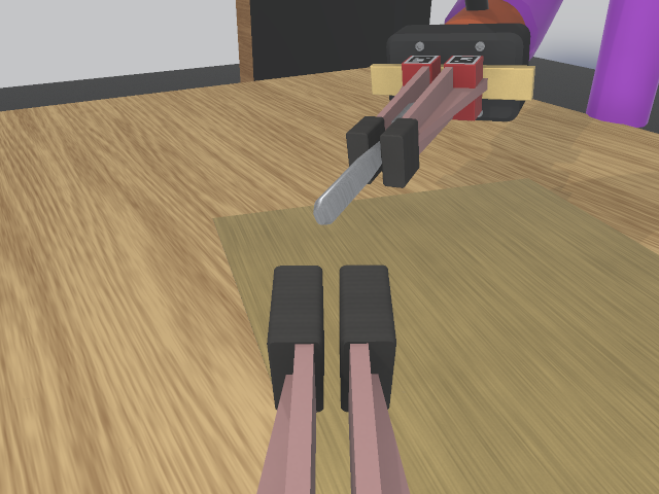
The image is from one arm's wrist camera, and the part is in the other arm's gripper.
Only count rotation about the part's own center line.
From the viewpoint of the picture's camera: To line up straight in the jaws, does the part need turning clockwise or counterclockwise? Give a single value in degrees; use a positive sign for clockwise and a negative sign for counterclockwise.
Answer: +15.4
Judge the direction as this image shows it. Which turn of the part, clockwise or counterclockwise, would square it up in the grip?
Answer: Clockwise
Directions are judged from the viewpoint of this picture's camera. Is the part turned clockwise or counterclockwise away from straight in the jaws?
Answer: Counterclockwise
